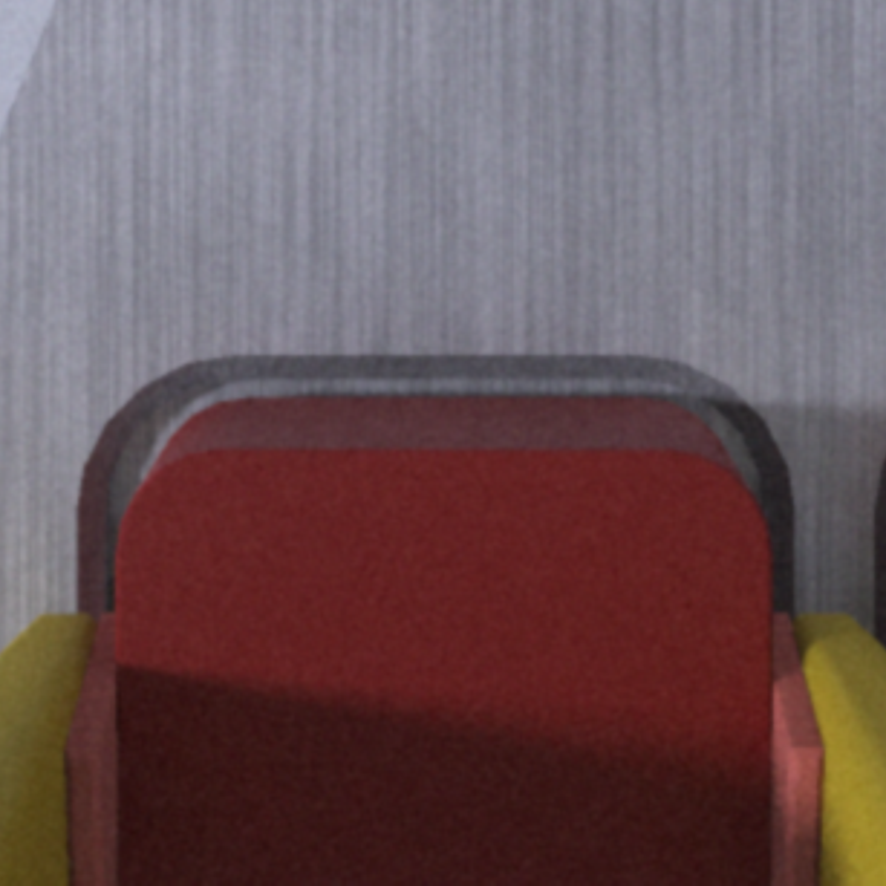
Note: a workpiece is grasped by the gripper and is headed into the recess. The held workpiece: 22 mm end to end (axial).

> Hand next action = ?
It's lined up and straight, so slide it straight in.
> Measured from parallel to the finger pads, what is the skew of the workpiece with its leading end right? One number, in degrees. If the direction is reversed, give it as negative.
0
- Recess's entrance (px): (436, 714)
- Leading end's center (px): (444, 686)
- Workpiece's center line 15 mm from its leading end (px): (444, 746)
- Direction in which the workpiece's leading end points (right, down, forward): [0.00, -0.01, 1.00]
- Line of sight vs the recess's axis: 15°
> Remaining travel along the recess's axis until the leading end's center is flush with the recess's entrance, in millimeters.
Can't tell exactly from nearly end-on: probably 0 to 16 mm. A look from the side would settle it.
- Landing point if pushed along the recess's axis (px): (444, 685)
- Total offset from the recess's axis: 2.1 mm
